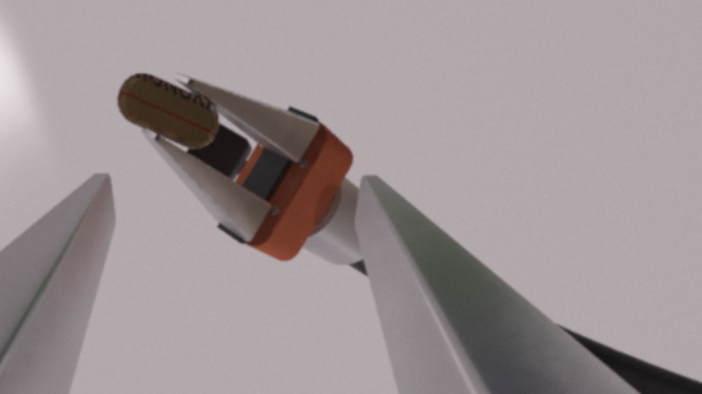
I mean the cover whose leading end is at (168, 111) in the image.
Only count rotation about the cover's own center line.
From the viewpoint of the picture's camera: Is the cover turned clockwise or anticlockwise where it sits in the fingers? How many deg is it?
Anticlockwise, 7°
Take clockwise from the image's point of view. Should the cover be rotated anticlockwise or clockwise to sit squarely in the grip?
Clockwise
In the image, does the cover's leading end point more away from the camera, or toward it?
Toward
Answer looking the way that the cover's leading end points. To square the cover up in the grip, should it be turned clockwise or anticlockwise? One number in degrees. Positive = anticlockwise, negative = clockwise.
+7
